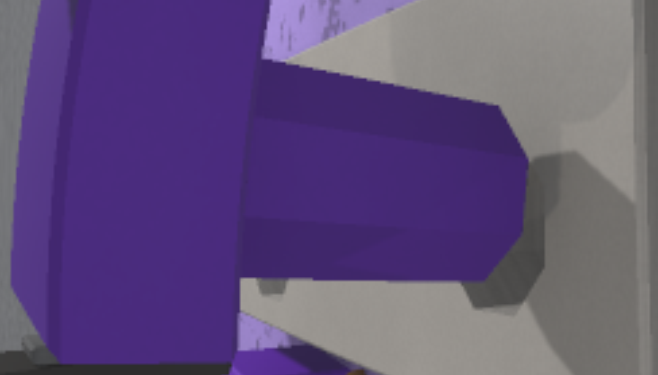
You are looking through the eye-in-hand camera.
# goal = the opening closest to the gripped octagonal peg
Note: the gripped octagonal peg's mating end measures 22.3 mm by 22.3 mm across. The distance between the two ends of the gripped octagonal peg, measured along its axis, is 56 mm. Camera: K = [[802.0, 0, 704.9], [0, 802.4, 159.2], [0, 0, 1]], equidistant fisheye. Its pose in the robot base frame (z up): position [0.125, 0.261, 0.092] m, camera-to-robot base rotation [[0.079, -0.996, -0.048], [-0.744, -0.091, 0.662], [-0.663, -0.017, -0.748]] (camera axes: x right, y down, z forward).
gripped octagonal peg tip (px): (475, 192)
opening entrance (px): (490, 223)
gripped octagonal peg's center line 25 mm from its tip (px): (305, 174)
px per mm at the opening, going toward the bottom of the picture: 7.0
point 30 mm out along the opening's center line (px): (291, 229)
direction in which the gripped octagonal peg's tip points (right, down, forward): [0.57, 0.11, 0.81]
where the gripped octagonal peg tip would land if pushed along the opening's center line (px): (516, 192)
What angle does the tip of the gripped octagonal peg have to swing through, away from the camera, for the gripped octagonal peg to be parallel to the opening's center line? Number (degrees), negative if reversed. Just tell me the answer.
-6.7
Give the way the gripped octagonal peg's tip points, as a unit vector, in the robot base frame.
[-0.10, 0.10, -0.99]
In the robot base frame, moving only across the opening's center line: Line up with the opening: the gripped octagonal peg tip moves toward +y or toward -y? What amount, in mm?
6.0 mm +y
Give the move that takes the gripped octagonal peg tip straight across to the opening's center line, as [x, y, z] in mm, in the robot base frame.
[-5.2, 6.0, 0.0]
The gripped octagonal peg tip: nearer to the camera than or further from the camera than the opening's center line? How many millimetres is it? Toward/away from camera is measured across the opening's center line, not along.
6.7 mm nearer
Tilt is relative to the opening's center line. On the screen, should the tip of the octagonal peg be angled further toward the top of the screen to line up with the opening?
Yes
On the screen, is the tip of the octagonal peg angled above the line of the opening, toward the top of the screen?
No
